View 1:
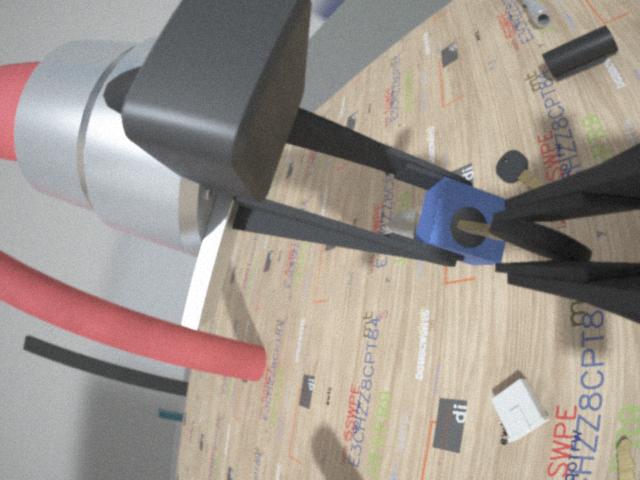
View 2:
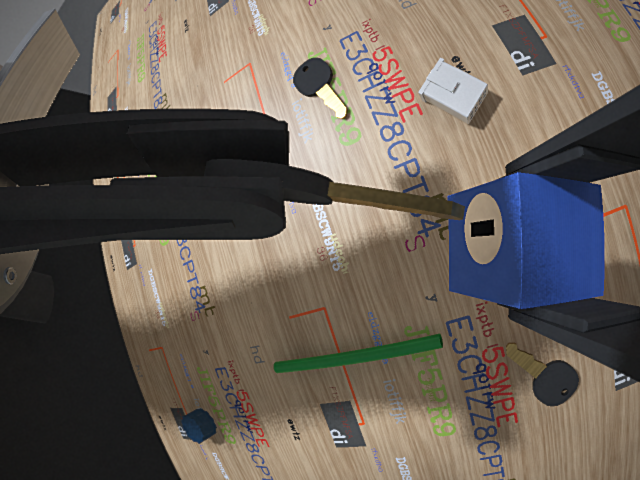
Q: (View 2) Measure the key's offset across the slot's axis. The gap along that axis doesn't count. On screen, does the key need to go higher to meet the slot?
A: No
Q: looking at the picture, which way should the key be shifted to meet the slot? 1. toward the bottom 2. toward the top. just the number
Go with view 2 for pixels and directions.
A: 1
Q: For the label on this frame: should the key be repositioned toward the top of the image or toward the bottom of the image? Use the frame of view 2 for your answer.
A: Bottom
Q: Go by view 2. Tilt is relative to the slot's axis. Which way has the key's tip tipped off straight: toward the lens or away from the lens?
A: Toward the lens, by 13°.
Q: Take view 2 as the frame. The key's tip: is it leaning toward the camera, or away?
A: toward
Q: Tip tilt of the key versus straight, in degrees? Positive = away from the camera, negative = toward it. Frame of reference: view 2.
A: -13°
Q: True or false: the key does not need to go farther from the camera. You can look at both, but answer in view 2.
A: False
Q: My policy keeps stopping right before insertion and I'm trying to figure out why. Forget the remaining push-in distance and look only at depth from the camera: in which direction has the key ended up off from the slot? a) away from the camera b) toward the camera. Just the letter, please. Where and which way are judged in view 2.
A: b
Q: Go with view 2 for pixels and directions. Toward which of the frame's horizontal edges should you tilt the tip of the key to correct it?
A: Toward the top edge
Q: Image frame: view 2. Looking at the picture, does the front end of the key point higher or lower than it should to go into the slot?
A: lower
